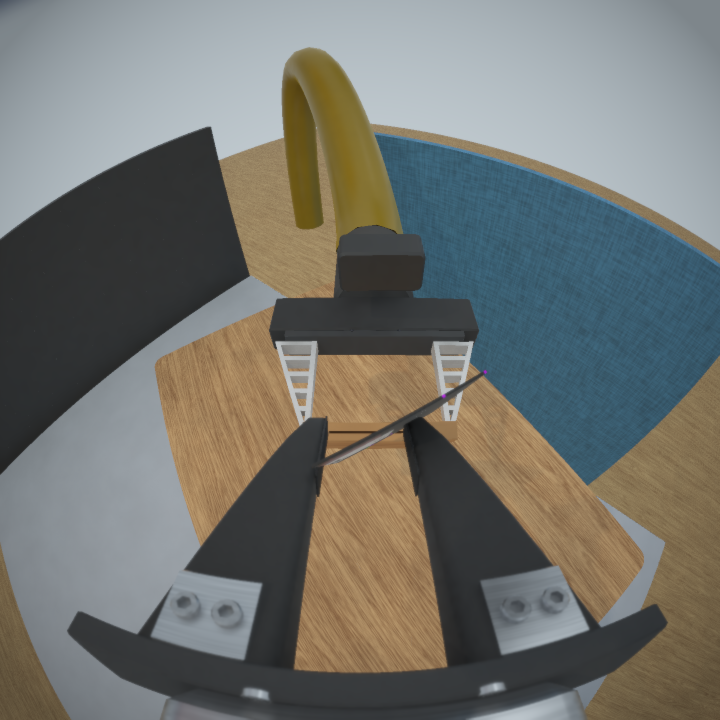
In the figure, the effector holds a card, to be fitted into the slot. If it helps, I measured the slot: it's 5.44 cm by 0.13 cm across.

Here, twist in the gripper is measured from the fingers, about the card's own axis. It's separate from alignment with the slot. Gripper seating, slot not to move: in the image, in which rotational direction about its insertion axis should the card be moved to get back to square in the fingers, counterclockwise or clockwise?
Clockwise

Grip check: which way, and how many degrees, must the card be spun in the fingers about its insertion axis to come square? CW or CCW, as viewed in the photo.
CW 28°

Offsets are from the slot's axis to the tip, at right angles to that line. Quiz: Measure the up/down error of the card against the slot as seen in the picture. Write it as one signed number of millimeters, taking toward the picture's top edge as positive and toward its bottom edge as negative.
-3.8 mm

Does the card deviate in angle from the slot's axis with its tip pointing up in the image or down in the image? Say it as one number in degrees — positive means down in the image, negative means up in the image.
-3

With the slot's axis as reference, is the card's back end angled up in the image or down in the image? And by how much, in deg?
3° down

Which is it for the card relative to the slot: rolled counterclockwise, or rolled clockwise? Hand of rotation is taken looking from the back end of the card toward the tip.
counterclockwise

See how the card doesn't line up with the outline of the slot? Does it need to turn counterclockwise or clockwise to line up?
clockwise

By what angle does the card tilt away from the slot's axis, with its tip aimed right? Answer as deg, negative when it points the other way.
1

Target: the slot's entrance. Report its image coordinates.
(379, 432)

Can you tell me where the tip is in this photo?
(385, 437)

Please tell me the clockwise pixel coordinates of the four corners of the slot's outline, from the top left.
(330, 430), (428, 430), (428, 432), (330, 433)

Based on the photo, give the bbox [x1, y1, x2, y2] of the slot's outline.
[330, 430, 428, 433]

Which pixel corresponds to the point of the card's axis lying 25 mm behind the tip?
(388, 434)

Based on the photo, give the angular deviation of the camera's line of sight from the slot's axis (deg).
8

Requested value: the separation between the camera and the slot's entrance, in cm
18.6 cm

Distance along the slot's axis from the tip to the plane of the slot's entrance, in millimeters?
Unclear from nearly end-on: roughly 0 to 18 mm. A side view would help.

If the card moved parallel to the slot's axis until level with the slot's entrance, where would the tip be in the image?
(384, 439)

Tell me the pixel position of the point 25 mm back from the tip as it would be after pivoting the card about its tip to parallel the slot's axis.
(389, 430)
